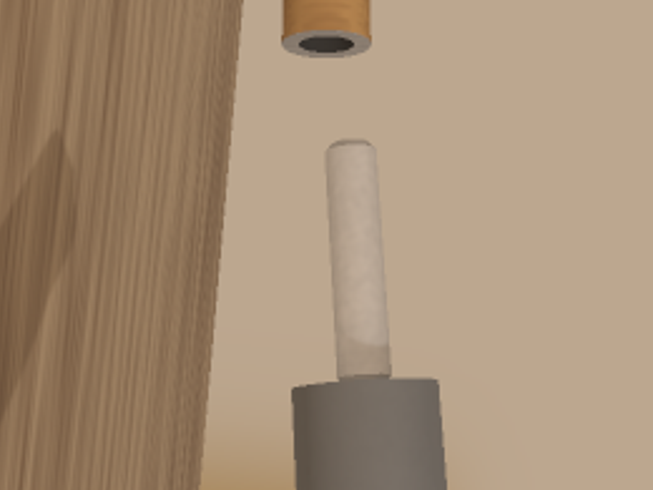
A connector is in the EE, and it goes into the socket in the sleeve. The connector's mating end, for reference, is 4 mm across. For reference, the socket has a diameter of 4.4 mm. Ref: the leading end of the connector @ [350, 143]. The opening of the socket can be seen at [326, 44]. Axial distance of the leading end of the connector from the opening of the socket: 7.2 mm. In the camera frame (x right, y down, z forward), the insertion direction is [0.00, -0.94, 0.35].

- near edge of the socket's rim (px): [326, 35]
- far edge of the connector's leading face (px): [349, 147]
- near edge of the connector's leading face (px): [350, 138]
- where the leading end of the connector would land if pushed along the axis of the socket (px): [349, 55]
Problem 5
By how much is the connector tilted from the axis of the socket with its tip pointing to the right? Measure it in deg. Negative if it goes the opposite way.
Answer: -3
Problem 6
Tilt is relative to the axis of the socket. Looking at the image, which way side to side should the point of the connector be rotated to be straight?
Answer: Right
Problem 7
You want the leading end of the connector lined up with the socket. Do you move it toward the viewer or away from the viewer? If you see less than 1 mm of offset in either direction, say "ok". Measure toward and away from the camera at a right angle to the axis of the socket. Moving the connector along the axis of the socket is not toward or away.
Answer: toward
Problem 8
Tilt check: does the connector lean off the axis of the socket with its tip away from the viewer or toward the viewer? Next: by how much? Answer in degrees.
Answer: 0°
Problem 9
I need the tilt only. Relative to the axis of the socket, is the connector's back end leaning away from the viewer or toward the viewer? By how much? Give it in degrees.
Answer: 0°
